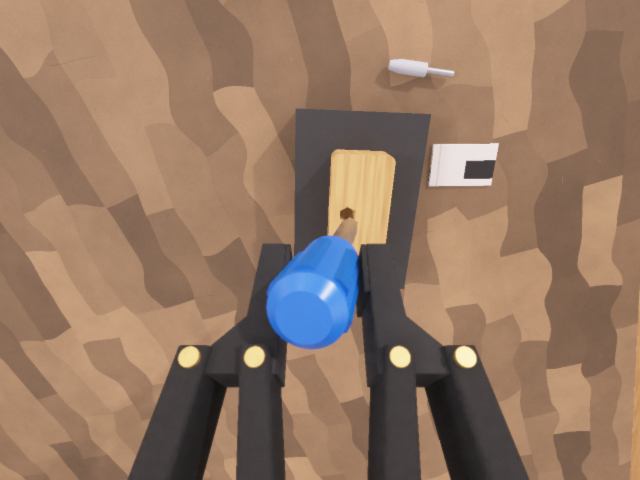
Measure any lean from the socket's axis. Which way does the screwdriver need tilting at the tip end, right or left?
Left

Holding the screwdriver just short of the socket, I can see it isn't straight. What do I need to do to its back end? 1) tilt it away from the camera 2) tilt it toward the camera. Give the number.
1

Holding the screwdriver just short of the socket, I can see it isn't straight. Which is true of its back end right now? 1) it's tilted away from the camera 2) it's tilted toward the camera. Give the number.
2

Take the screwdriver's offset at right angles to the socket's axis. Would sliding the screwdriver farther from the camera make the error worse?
No

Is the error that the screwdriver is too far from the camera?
No

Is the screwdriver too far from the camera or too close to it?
Too close to the camera, by 4.9 mm.
